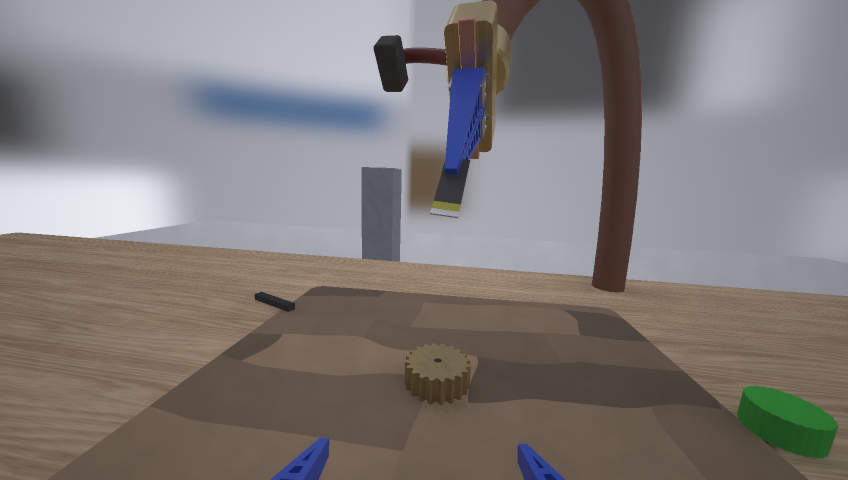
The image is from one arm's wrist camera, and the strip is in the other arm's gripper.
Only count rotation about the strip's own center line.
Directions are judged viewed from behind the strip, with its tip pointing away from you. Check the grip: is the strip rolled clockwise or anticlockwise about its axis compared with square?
Anticlockwise
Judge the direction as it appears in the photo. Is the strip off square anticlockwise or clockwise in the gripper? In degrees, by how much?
Clockwise, 7 degrees
